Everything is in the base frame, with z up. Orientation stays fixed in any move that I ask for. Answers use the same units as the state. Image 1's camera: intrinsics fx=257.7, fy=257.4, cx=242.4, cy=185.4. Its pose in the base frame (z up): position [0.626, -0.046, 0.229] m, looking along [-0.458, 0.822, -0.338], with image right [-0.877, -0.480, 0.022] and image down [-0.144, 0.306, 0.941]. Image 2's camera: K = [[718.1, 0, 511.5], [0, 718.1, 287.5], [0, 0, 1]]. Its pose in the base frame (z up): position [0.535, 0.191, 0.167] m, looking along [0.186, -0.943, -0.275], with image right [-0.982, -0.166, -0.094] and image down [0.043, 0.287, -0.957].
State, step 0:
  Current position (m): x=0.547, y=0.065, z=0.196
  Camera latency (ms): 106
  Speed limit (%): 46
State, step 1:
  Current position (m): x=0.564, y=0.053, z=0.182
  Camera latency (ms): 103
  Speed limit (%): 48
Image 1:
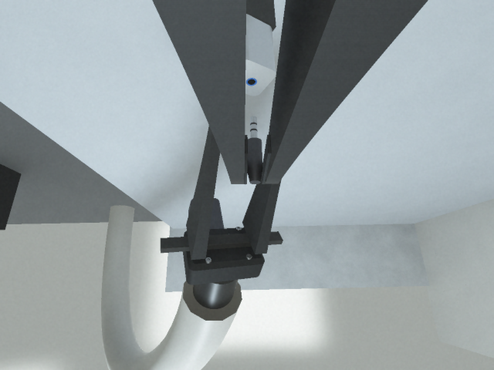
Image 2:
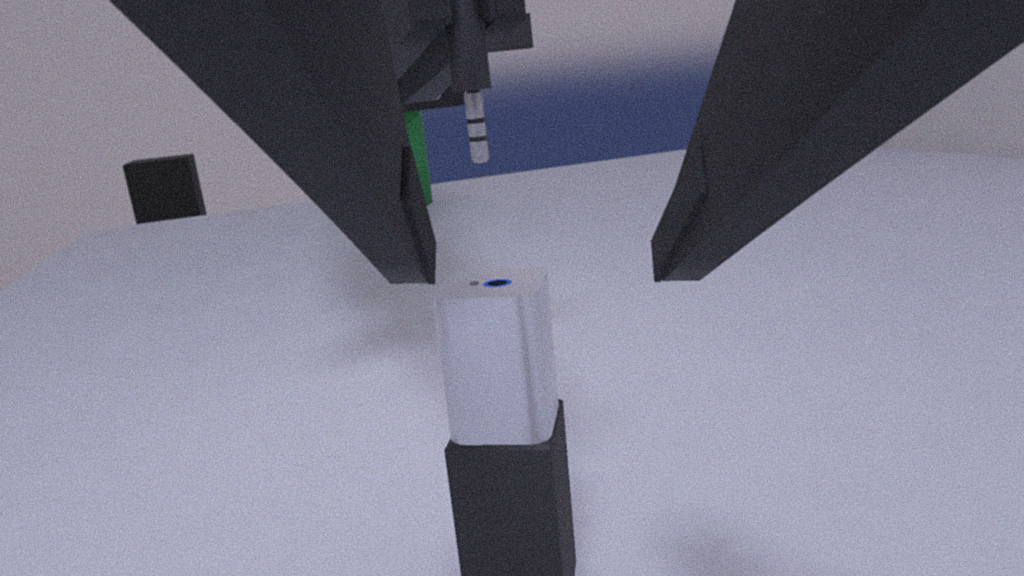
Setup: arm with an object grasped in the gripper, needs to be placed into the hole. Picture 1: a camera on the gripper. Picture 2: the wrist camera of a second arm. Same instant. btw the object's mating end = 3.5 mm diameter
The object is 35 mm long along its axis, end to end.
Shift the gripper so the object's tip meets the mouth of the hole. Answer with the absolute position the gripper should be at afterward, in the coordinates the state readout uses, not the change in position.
x=0.563, y=0.055, z=0.157

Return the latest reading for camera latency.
103 ms

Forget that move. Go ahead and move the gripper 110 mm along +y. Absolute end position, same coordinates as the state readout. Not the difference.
x=0.564, y=0.163, z=0.182

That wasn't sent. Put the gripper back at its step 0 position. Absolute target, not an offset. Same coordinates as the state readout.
x=0.547, y=0.065, z=0.196
